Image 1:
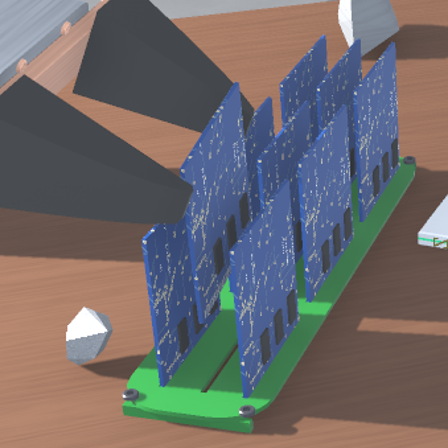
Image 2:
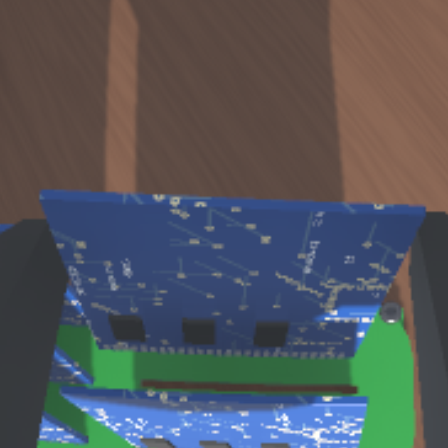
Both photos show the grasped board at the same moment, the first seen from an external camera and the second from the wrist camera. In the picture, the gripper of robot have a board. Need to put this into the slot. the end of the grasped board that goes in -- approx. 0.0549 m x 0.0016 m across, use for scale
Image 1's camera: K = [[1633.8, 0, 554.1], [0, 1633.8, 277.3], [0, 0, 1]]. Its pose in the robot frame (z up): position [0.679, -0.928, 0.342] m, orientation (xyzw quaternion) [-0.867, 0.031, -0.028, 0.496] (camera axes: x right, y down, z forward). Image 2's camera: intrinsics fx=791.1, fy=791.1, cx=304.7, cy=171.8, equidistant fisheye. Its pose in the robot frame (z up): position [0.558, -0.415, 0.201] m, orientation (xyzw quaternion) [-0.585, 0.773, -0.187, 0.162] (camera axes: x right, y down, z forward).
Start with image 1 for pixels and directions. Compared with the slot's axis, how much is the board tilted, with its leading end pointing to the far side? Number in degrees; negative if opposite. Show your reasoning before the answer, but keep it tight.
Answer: If it were straight, the board would be seen about 60° from end-on
It's seen about 52° from end-on
Its rear end leans 60 - 52 = 8° to the near side, so its leading end points to the far side
Answer: 8

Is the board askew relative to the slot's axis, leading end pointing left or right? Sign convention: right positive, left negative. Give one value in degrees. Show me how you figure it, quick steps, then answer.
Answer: Leading end at (227, 276)
50 mm back along its center line: (214, 163)
If it were straight, that would be at (214, 153)
The difference has a component of 1.3 px left
At about 2.94 px/mm, that's 1.3 / 2.94 = 0.4 mm
Its rear end leans asin(0.4 / 50) = 0° that way
Answer: 0

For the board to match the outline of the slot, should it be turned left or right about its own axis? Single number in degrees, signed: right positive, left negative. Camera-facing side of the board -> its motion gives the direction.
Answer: -2

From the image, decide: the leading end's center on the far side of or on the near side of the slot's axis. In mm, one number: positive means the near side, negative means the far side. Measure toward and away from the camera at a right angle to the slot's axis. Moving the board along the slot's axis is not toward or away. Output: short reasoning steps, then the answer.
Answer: Image 1: leading end at (227, 276), slot at (231, 351)
Image 2: leading end at (225, 352), slot at (247, 387)
Let g be the gap along the axis, d the offset away from image 1's camera, and s the offset to the right in image 1
s ≈ 0.9 mm
In image 1 it looks 27.3 mm out along the axis: 0.84 g + 0.54 d = 27.3
In image 2 it looks -1.2 mm across the axis (right is positive): -1.0 d + 0.02 s = -1.2
Solving: g = 31.7 mm, d = 1.2 mm
Answer: -1.2
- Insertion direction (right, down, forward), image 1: [-0.02, 0.86, 0.51]
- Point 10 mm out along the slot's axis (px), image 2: (243, 377)
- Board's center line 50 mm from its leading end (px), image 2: (230, 252)
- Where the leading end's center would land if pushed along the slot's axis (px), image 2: (241, 385)
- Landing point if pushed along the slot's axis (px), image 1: (234, 349)

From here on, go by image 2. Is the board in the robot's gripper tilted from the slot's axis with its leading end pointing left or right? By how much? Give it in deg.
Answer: Left, 8°

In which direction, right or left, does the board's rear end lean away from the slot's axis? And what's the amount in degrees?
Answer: Right, 8°
